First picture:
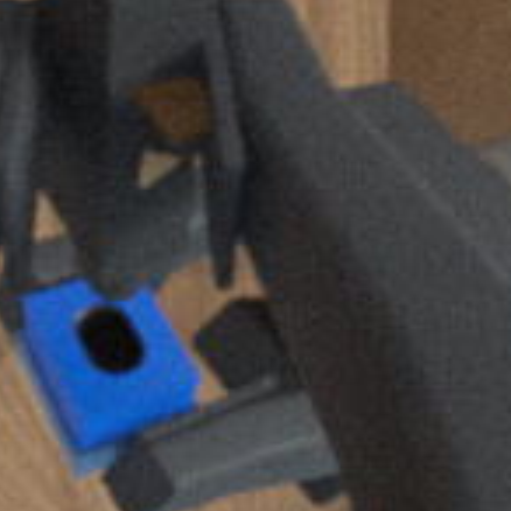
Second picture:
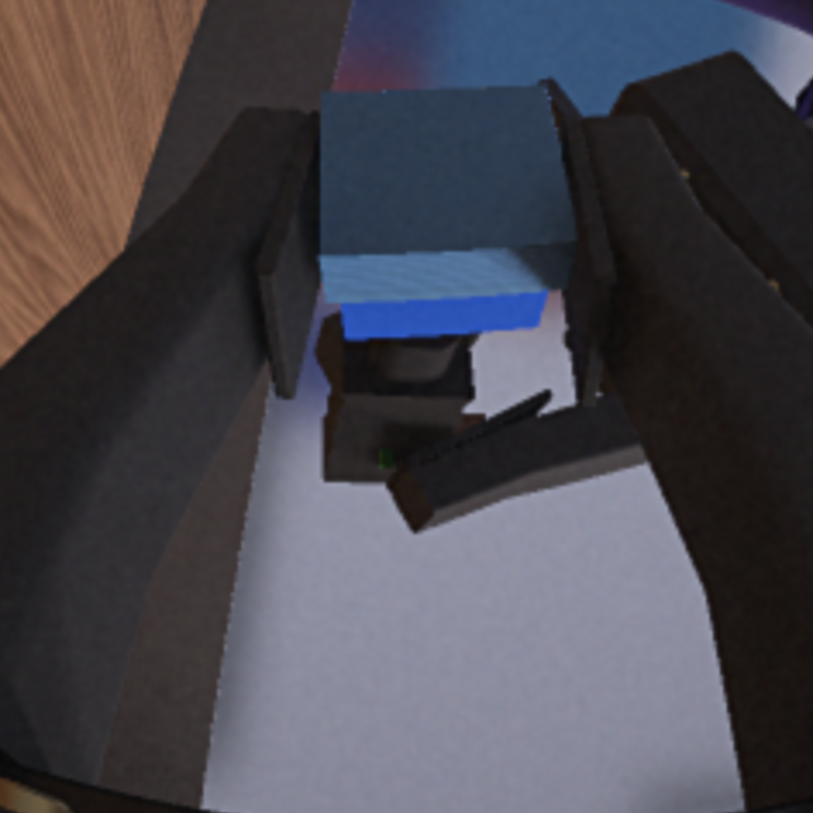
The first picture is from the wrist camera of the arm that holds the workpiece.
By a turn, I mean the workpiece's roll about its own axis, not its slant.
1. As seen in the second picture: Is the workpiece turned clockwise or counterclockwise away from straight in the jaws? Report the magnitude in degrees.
clockwise, 27°
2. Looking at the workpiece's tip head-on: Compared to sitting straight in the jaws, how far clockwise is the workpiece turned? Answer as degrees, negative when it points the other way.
+27
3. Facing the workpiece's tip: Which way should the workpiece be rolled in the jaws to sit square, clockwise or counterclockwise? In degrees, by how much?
counterclockwise, 27°
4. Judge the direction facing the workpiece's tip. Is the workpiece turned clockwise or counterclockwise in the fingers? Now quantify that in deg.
clockwise, 27°
